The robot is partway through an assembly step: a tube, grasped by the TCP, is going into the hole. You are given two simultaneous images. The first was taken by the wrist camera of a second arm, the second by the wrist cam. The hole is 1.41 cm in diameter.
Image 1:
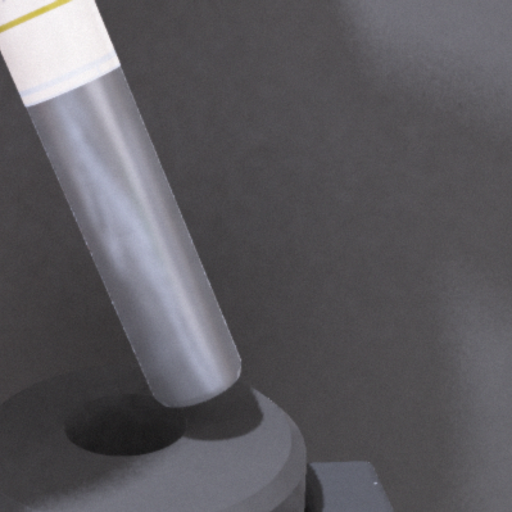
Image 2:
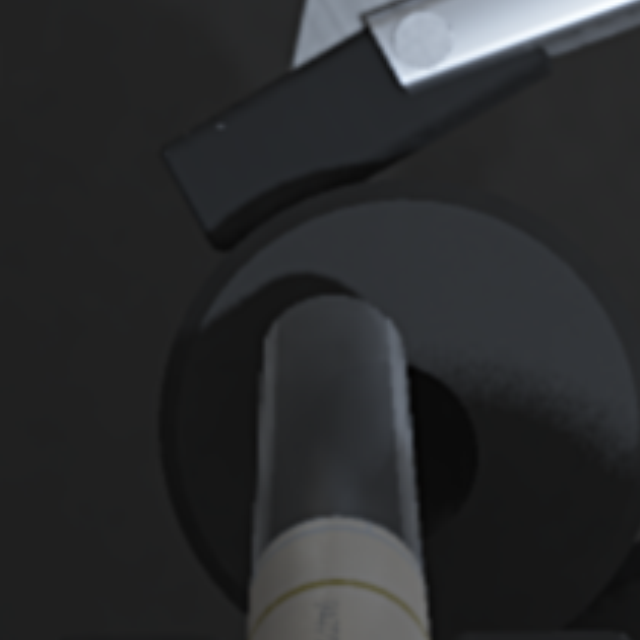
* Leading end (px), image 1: (200, 385)
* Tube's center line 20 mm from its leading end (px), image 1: (130, 222)
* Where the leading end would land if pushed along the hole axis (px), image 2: (338, 351)
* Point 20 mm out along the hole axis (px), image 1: (118, 258)
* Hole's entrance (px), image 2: (384, 454)
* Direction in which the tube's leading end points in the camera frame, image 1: [0.39, 0.88, 0.26]
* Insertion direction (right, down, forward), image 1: [0.05, 0.92, 0.40]
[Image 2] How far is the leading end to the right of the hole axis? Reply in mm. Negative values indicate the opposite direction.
-3.5
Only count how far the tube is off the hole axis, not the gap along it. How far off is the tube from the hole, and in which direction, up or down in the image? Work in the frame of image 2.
7.7 mm up
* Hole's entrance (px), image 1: (125, 423)
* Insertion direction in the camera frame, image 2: [0.15, -0.02, 0.99]
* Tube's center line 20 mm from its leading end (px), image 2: (335, 478)
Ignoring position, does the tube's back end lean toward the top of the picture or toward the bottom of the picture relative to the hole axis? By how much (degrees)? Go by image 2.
Down, 20.9 degrees
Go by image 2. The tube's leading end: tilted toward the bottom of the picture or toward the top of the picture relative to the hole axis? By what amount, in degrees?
Up, 20.9 degrees
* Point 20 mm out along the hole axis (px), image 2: (367, 482)
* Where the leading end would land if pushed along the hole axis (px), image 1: (200, 424)
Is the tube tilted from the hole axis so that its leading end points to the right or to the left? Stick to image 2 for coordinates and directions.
Left
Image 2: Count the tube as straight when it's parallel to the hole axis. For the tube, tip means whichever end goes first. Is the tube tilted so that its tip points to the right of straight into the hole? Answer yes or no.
no
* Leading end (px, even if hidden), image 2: (332, 355)
